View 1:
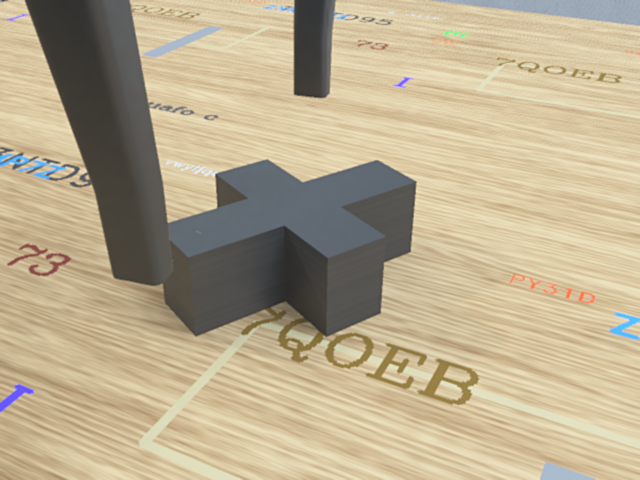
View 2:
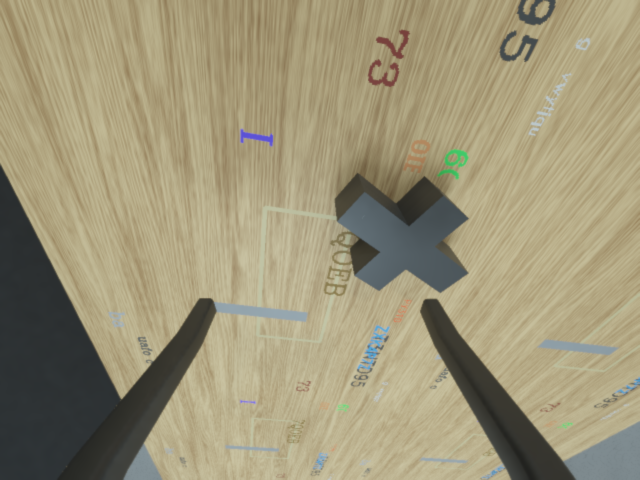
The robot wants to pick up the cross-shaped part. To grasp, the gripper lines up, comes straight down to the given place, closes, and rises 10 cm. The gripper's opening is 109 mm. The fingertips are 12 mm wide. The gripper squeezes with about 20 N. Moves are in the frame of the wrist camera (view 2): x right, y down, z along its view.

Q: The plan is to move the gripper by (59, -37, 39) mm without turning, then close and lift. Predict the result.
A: It's held firmly, and lifts cleanly.

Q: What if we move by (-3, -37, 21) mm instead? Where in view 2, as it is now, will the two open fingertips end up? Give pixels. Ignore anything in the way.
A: (224, 235) and (403, 236)

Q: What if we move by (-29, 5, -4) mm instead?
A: (155, 318) and (367, 318)

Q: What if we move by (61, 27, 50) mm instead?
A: (327, 325) and (479, 326)

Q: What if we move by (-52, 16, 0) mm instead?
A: (117, 335) and (323, 335)
